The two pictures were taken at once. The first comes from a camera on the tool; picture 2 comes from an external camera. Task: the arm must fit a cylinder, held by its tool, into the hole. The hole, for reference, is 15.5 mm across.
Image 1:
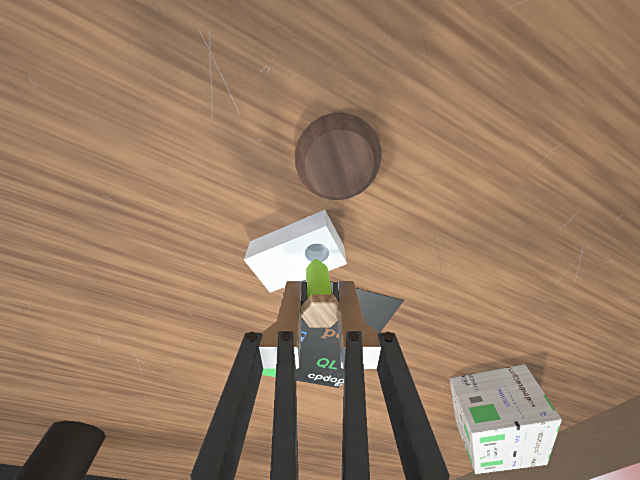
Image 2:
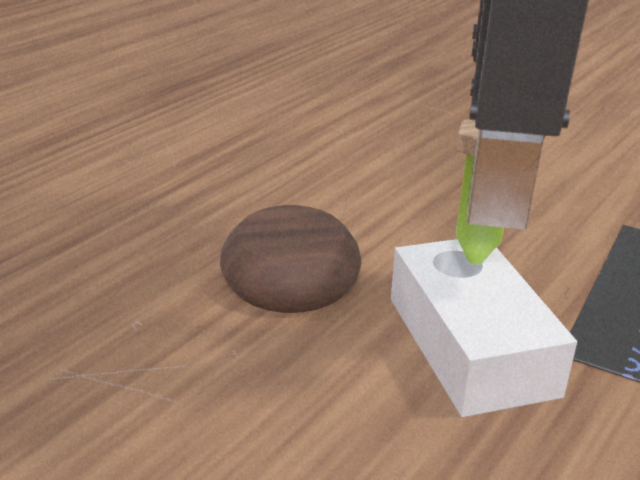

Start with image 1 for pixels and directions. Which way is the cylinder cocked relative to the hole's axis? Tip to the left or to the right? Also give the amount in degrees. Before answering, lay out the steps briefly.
Tip at (315, 262)
30 mm back along its center line: (319, 297)
If it were straight, that would be at (316, 297)
The difference has a component of 3.8 px to the right
At about 1.86 px/mm, that's 3.8 / 1.86 = 2.0 mm
Its back end leans asin(2.0 / 30) = 4° that way, so its tip points to the left
So: 4 deg left
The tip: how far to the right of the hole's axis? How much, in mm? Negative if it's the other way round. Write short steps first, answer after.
Tip at (315, 262), hole at (316, 253)
Gap along the axis ≈ 2.3 mm
Pushed straight in, it lands at (315, 259)
Its miss has a component of 1.3 px to the left
Scale that way ≈ 1.59 px/mm
Offset = 1.3 / 1.59 = 0.8 mm
So: -0.8
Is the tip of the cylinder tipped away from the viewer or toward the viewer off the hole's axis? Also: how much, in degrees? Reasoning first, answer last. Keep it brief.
If it were straight, the cylinder would be seen about 39° from end-on
It's seen about 39° from end-on
Its back end leans 39 - 39 = 0°
So: 0 deg
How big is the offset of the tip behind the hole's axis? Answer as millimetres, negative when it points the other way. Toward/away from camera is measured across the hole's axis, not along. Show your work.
Image 1: tip at (315, 262), hole at (316, 253)
Image 2: tip at (475, 260), hole at (457, 263)
Let g be the gap along the axis, d the offset away from image 1's camera, and s the offset to the right in image 1
s ≈ -0.8 mm
In image 1 it looks 5.5 mm out along the axis: 0.6 g + 0.8 d = 5.5
In image 2 it looks 1.7 mm out along the axis: 0.84 g + 0.03 d + 0.54 s = 1.7
Solving: g = 2.4 mm, d = 5.1 mm
So: 5.1
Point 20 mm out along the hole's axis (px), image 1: (317, 274)
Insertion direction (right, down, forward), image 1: [-0.02, -0.56, 0.83]
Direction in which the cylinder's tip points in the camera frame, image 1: [-0.08, -0.56, 0.82]
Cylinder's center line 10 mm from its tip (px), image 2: (479, 231)
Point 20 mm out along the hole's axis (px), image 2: (465, 207)
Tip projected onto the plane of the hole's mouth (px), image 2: (474, 267)
